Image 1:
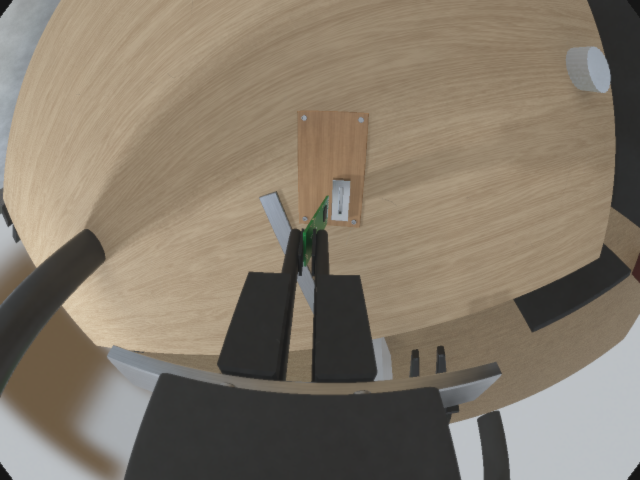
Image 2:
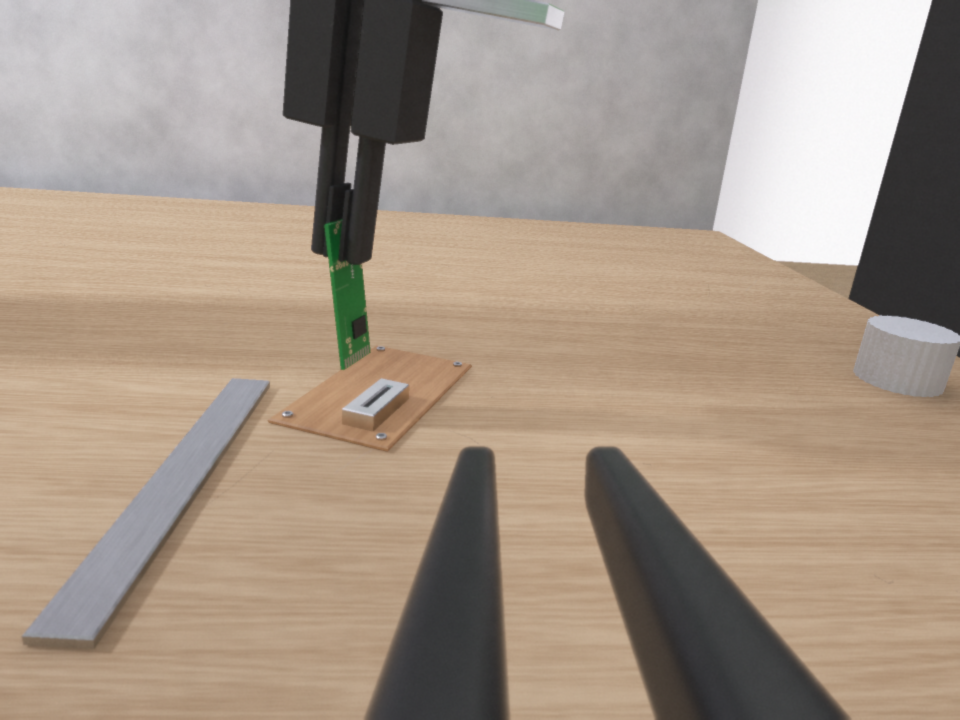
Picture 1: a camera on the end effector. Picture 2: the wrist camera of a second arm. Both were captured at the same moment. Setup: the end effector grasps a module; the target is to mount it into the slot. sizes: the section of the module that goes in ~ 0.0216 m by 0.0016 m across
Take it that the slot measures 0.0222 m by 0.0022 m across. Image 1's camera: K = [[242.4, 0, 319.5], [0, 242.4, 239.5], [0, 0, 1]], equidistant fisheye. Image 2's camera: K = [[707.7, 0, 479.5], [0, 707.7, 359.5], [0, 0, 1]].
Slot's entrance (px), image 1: (340, 201)
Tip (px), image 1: (327, 209)
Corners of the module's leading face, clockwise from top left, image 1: (326, 195), (328, 195), (327, 222), (325, 222)
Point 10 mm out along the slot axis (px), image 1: (339, 206)
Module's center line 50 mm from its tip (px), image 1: (307, 244)
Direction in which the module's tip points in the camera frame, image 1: [0.24, -0.49, 0.84]
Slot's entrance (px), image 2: (377, 395)
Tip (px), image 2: (356, 361)
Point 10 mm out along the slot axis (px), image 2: (377, 372)
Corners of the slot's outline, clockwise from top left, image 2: (362, 405), (386, 385), (391, 386), (367, 406)
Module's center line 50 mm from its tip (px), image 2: (343, 236)
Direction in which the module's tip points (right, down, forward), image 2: [0.04, 0.94, 0.33]
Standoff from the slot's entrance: 13.7 mm
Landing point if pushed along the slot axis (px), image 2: (355, 392)
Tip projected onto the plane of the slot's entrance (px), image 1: (328, 202)

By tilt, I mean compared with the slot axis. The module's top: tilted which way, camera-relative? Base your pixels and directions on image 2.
Away from the camera.

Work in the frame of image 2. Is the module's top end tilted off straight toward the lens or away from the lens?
Away from the lens, 3 degrees.

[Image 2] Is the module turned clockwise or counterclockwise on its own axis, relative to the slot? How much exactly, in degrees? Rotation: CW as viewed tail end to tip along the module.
Clockwise, 1°

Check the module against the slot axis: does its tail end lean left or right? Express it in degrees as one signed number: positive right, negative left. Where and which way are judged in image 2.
-6

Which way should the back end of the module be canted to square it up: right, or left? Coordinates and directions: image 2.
It should be canted right.

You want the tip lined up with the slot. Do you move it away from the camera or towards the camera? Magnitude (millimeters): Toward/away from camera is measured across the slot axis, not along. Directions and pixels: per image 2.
Towards, 3.0 mm

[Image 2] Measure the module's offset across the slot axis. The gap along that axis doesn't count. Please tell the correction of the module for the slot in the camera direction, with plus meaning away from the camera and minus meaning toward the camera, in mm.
-3.0 mm

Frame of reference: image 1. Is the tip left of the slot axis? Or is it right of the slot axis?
Left

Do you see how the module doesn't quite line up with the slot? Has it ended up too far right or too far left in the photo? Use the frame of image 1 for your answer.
It's ended up too far left.
